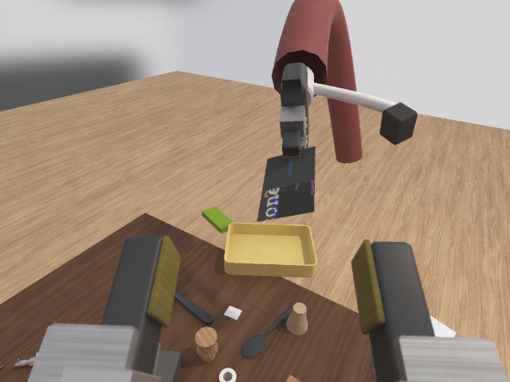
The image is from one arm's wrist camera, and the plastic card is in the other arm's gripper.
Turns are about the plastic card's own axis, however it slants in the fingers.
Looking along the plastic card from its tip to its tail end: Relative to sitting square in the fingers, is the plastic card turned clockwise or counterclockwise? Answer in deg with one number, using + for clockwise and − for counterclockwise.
-17.0
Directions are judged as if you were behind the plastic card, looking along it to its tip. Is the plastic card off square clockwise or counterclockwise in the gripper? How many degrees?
clockwise, 17.0 degrees
